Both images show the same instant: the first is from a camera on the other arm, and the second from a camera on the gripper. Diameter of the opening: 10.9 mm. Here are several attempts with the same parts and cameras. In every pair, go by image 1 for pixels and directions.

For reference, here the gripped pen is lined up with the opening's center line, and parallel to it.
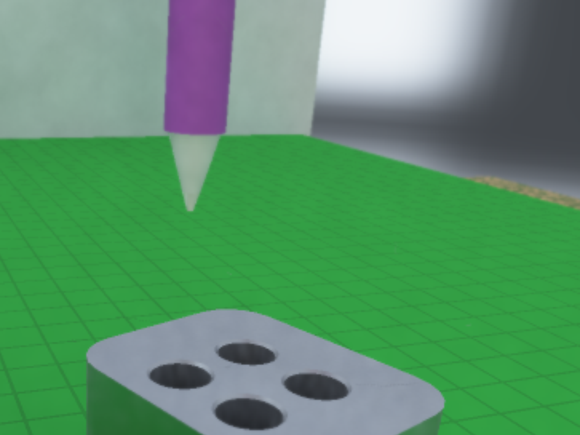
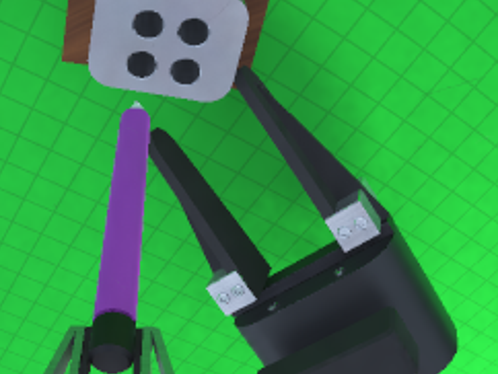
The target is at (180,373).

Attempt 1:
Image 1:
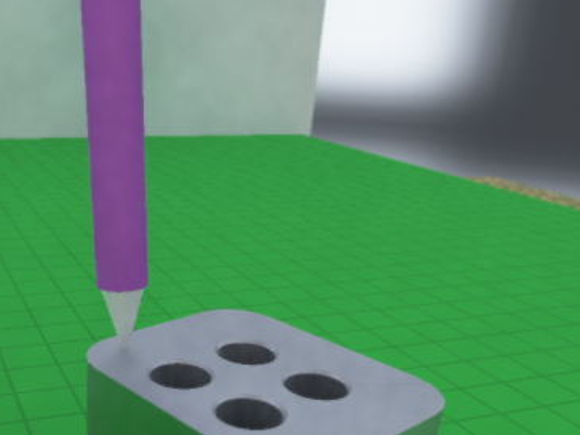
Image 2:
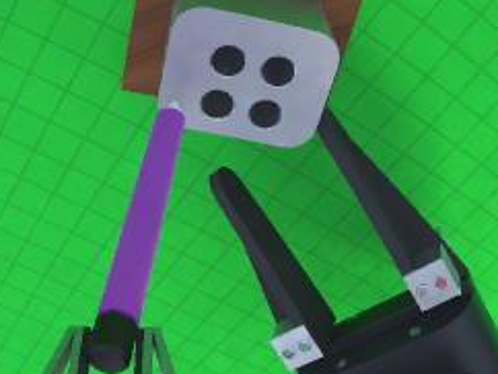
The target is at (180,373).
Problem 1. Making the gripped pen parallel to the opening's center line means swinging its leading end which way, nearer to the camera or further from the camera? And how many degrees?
further, 3 degrees
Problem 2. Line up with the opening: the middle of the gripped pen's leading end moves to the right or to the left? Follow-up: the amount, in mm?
right, 10.3 mm
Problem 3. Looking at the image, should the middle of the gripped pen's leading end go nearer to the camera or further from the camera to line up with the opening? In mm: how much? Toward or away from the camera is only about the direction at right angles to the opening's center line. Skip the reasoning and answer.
nearer, 9.6 mm
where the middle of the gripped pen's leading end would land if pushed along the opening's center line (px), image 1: (125,348)
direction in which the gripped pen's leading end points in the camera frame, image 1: [0.03, 0.93, 0.35]
